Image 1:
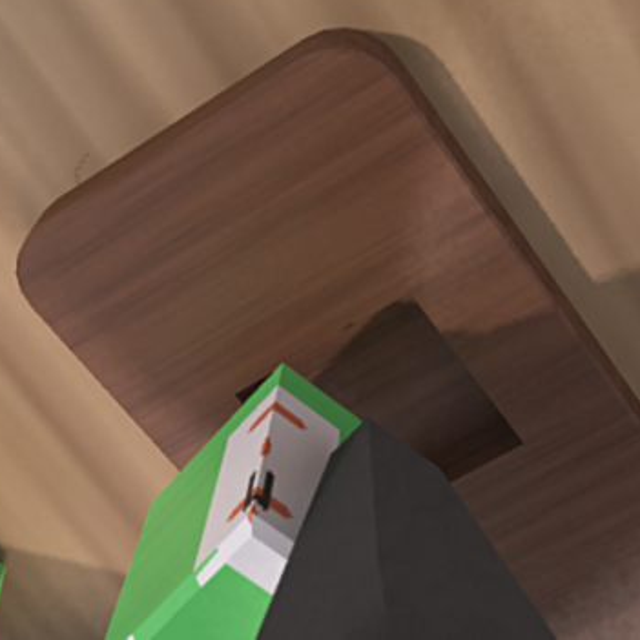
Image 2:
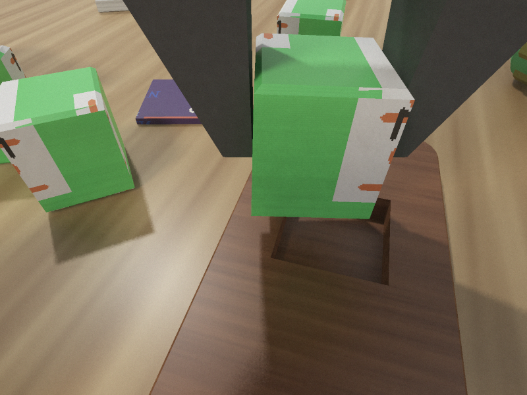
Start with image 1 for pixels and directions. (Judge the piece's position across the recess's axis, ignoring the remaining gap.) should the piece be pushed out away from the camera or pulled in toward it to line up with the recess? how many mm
pulled in toward the camera, 3 mm
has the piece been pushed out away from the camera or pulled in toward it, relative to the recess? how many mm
pushed out away from the camera, 3 mm
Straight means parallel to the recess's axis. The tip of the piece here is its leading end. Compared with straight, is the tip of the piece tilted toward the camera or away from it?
The tip is tilted 3° away from the camera.
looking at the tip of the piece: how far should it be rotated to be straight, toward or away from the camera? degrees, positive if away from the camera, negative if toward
-3°
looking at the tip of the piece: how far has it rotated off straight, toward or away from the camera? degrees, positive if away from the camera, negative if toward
+3°
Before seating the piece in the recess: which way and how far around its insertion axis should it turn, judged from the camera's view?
clockwise 16°
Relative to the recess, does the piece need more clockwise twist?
Yes.
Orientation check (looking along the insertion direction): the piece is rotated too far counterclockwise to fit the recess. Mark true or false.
True
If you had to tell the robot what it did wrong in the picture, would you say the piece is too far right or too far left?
I'd say it's too far left.
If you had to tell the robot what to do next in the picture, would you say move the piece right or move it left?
I'd say move it right.
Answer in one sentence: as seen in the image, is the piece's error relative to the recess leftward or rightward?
Its error is leftward.
